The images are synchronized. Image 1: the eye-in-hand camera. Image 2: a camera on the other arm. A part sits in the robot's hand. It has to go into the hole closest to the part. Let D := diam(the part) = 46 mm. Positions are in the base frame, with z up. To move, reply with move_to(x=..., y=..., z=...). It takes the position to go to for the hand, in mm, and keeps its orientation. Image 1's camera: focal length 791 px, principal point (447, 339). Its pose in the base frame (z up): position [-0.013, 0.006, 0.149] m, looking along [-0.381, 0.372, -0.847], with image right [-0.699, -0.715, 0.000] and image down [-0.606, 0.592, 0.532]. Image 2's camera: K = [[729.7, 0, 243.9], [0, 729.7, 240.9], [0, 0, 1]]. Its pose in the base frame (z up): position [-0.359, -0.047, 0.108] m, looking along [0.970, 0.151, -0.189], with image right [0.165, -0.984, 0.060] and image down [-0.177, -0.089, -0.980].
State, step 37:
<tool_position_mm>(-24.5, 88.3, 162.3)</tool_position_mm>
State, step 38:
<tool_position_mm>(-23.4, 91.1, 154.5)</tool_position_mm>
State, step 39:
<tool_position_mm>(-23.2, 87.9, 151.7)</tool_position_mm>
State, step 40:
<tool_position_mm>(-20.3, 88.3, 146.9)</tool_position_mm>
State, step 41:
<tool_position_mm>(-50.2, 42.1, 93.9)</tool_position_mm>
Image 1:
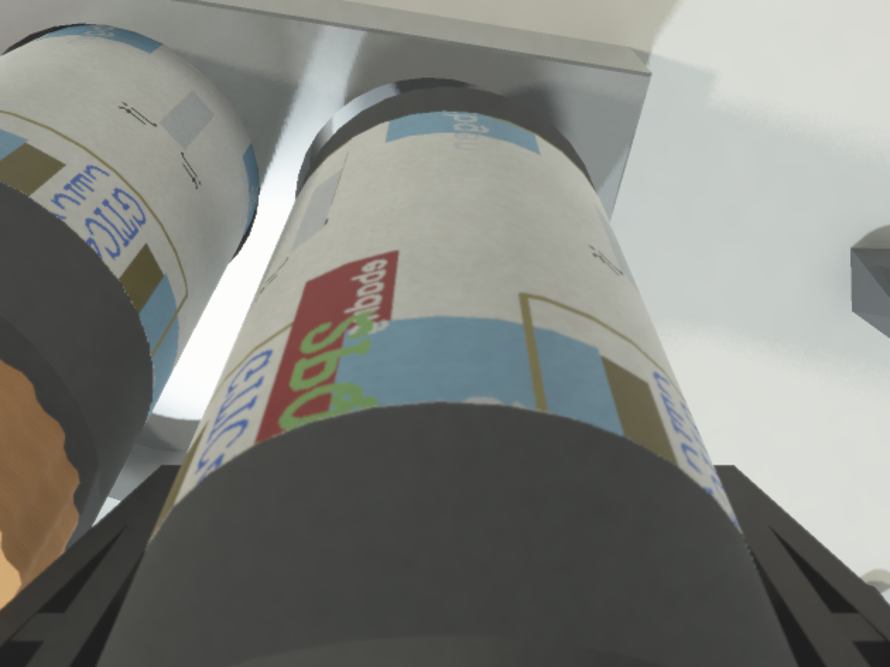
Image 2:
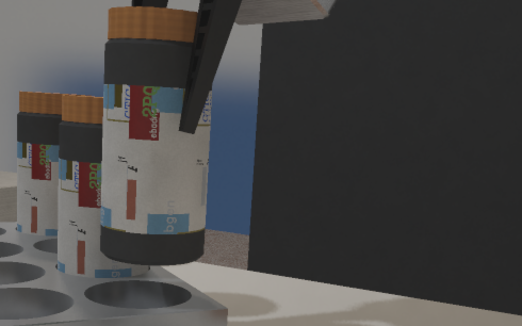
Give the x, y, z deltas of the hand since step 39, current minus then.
(-27.0, -45.8, -57.8)
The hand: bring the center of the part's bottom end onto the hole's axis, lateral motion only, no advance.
move_to(x=-51.6, y=47.5, z=93.9)
